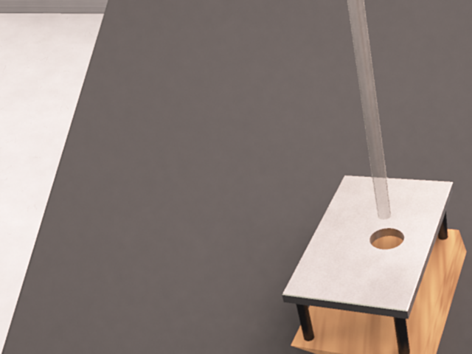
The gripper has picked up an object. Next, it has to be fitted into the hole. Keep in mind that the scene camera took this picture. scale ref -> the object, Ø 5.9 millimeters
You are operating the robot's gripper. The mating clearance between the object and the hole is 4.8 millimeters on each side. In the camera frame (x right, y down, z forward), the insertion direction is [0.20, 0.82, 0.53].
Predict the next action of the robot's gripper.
Move the object 7.9 mm away from the camera. Then slide it straight in.

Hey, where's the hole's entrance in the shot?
[386, 238]

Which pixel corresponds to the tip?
[384, 215]

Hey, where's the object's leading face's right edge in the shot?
[391, 214]

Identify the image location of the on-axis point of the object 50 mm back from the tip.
[370, 114]

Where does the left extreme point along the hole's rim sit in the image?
[369, 240]

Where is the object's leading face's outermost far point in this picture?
[383, 211]

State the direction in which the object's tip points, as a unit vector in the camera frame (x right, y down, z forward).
[0.20, 0.82, 0.53]

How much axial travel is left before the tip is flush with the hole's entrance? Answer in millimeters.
18.8 mm

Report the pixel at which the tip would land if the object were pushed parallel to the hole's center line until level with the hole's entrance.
[389, 249]
